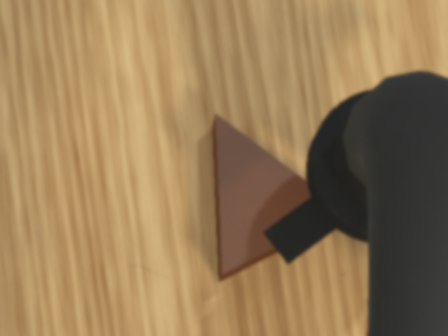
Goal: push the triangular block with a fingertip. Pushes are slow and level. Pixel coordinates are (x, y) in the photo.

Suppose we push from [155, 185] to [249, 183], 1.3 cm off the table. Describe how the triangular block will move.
It slides, and turns clockwise by about 30° (seen from above).
